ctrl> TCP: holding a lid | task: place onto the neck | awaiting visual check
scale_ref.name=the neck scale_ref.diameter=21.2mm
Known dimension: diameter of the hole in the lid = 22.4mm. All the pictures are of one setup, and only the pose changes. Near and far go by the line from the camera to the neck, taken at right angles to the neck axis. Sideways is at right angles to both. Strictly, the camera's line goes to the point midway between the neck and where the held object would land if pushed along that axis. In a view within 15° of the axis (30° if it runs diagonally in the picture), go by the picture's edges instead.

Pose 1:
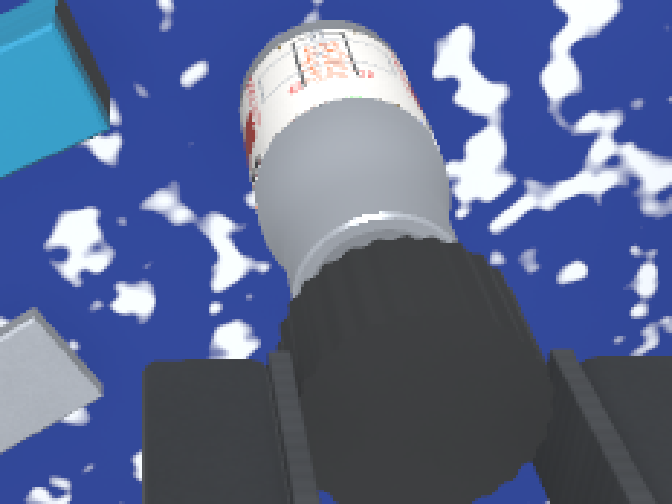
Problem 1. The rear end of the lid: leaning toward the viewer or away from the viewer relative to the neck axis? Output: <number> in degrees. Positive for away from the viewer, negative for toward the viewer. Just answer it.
0

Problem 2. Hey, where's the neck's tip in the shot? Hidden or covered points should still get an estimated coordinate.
x=380, y=292

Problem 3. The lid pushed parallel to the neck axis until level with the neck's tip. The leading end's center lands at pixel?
x=382, y=294

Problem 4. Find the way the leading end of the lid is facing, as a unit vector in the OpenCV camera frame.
[-0.01, -0.61, 0.79]

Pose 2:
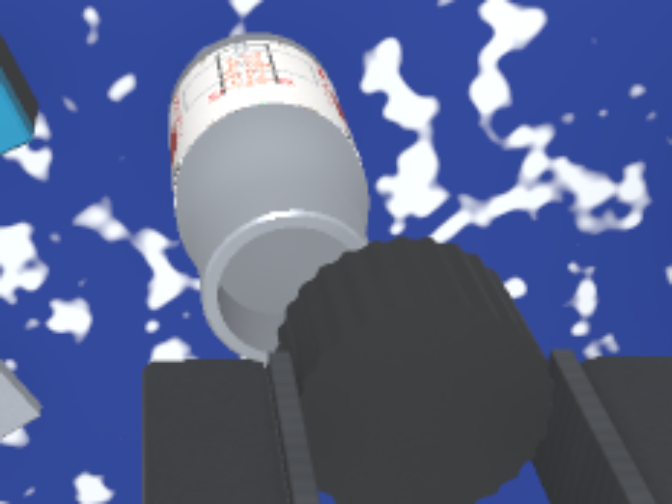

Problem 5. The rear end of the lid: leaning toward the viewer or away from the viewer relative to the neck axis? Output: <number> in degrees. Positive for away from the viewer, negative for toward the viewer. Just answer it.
0

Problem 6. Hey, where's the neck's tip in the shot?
x=290, y=293

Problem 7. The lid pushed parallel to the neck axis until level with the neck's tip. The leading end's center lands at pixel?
x=382, y=308

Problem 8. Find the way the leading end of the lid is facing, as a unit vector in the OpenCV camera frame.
[-0.02, -0.57, 0.82]

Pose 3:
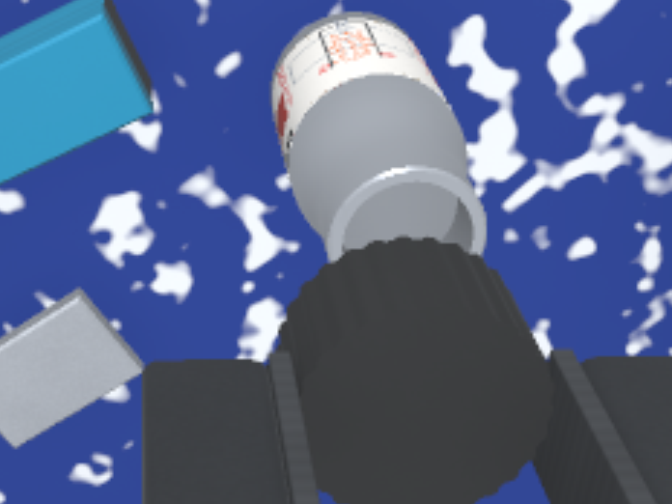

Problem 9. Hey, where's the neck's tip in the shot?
x=407, y=241

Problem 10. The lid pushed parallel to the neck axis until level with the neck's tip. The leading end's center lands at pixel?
x=359, y=235

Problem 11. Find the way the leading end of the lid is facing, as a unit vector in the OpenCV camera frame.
[-0.01, -0.58, 0.82]

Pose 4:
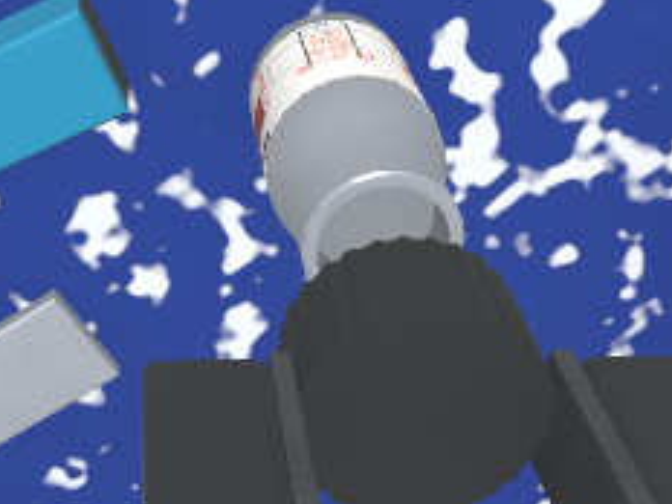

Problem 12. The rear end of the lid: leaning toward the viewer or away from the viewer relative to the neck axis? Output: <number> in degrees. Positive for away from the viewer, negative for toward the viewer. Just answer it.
0

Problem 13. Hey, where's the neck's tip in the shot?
x=383, y=247

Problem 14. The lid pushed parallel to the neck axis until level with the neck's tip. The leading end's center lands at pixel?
x=364, y=246

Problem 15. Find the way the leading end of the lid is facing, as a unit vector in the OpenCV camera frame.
[0.00, -0.58, 0.82]

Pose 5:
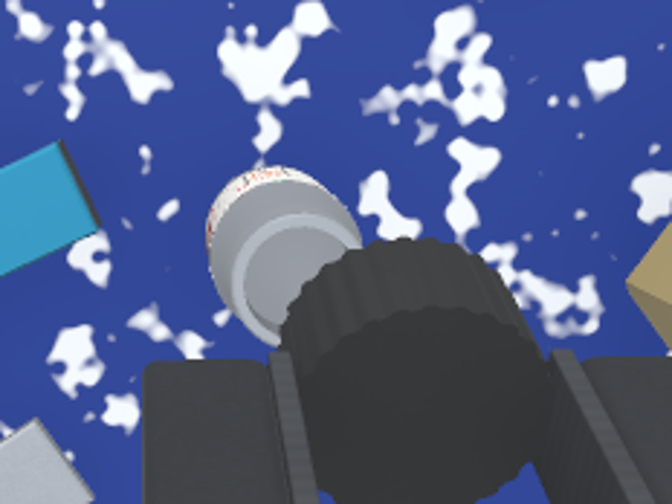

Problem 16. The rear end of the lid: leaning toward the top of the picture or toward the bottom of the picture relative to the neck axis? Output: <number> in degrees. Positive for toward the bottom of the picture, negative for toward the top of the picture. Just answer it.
19

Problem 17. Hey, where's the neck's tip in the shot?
x=300, y=283

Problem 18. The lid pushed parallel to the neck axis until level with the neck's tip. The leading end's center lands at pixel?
x=341, y=274

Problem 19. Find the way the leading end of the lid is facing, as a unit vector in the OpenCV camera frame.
[0.00, -0.58, 0.82]
